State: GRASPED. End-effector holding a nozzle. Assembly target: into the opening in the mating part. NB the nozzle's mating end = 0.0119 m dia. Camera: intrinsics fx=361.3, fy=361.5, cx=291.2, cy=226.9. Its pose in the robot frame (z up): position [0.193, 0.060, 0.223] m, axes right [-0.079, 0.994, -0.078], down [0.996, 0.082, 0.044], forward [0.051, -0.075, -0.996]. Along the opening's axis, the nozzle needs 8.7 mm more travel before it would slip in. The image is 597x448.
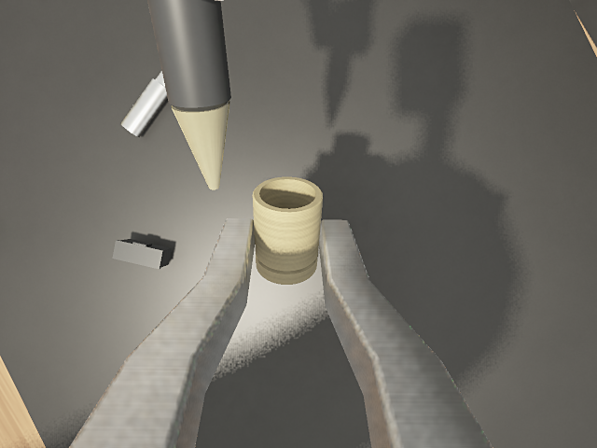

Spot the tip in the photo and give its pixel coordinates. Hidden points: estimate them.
(214, 187)
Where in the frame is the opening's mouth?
(287, 193)
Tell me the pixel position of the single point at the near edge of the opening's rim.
(290, 208)
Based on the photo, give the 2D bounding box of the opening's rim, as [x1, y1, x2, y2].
[259, 179, 316, 208]
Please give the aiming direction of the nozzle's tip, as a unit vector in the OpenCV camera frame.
[0.02, 0.83, 0.56]
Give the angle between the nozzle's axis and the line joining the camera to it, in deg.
63.1°
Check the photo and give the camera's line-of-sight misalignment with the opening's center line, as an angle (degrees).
58.9°
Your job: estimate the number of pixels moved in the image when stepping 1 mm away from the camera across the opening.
1.9
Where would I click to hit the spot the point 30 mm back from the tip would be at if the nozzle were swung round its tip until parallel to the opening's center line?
(197, 48)
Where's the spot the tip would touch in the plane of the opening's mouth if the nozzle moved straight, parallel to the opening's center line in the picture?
(217, 217)
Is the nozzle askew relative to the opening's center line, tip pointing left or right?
right
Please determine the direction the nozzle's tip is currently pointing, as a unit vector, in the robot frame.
[0.85, 0.05, -0.52]
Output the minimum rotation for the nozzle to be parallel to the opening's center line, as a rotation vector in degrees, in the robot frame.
[-1, 2, -2]
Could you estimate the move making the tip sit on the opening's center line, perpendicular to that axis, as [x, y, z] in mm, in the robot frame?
[-7.9, 16.0, -11.9]
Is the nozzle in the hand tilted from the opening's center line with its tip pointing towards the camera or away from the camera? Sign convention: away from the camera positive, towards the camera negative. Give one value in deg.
-2.6
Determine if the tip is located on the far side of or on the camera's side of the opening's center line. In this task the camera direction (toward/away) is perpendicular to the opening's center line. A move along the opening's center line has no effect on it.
camera's side
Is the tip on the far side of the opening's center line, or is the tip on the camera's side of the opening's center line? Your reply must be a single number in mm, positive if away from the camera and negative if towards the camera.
-10.5
